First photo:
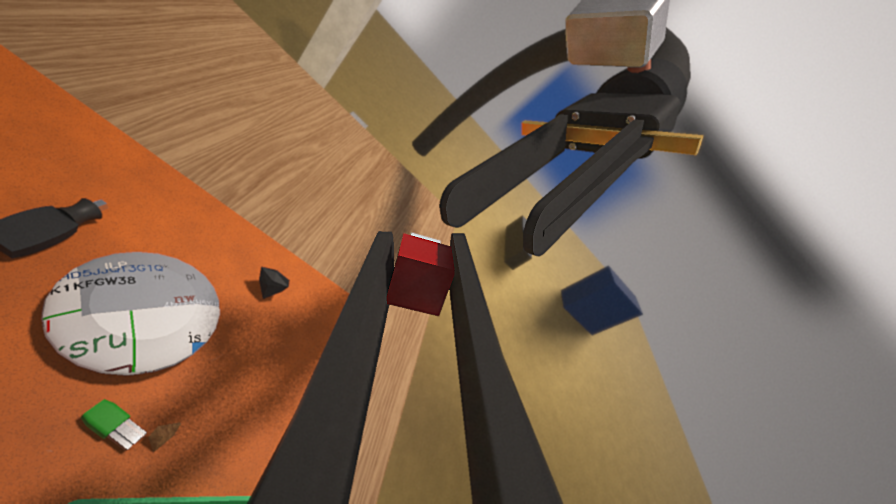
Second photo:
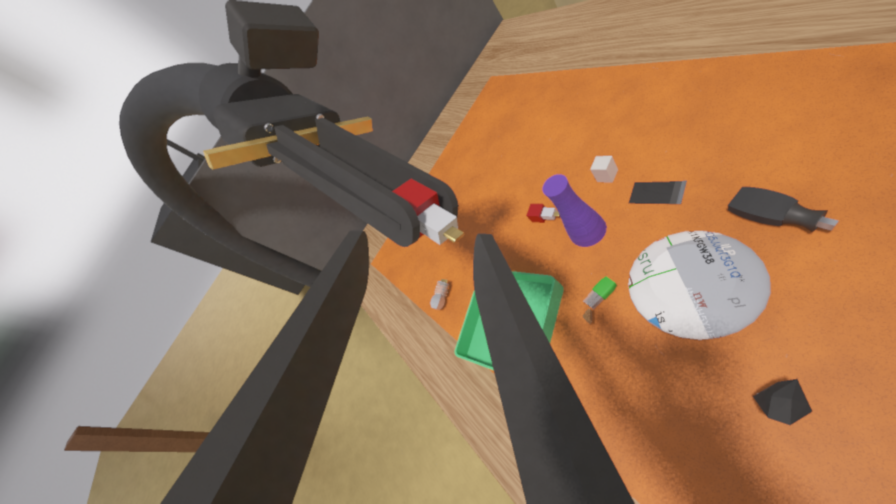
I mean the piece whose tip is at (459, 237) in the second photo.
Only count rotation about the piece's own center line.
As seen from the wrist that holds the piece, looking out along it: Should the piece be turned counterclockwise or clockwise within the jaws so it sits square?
counterclockwise

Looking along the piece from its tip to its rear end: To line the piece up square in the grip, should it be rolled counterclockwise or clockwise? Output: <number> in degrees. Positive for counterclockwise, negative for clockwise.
-14.9

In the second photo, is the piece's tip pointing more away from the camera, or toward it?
toward
